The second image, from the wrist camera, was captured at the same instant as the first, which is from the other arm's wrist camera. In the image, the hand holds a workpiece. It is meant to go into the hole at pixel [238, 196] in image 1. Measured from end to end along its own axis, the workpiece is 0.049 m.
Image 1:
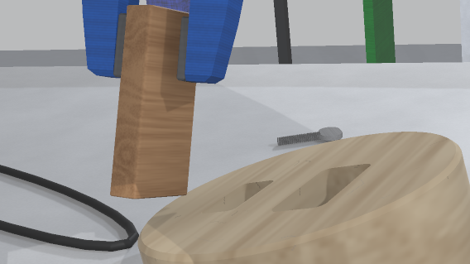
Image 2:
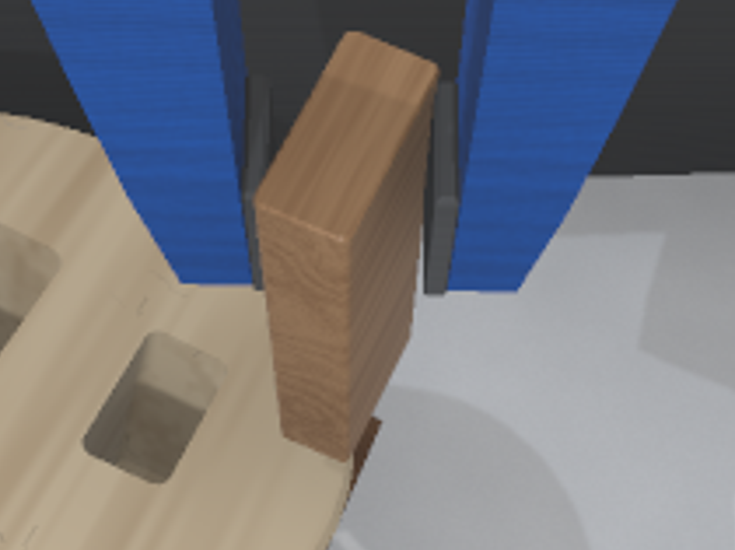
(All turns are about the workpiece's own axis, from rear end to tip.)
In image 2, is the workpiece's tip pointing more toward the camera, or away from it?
Away

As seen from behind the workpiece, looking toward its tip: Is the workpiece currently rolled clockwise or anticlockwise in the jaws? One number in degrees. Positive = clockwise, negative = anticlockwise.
24.3

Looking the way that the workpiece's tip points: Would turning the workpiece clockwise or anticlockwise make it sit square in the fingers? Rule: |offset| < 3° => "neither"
Anticlockwise
